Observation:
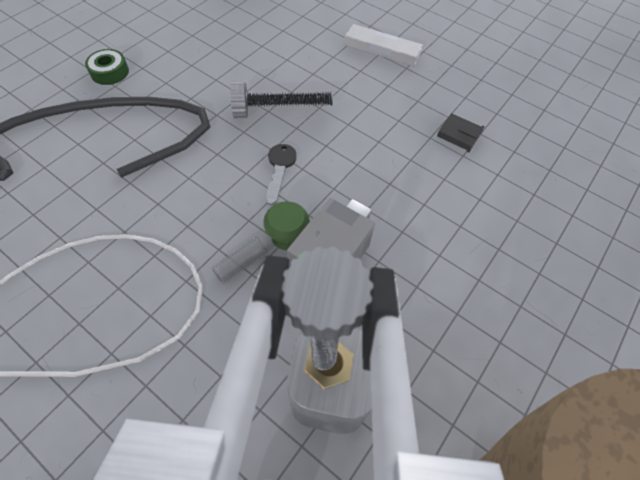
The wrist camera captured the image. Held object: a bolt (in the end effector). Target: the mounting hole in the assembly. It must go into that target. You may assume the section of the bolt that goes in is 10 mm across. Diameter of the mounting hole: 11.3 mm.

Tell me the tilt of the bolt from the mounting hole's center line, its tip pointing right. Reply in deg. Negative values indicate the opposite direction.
1
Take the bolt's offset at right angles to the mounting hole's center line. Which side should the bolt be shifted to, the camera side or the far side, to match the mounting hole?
The camera side, 0.7 mm.
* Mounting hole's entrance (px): (329, 362)
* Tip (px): (323, 358)
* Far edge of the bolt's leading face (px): (325, 346)
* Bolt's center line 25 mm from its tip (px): (324, 337)
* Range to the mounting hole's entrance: 18.1 cm
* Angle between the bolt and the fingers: 60°
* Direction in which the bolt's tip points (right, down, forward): [-0.01, 0.51, 0.86]
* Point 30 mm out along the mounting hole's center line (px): (333, 338)
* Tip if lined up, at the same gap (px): (329, 360)
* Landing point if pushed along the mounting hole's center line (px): (323, 359)
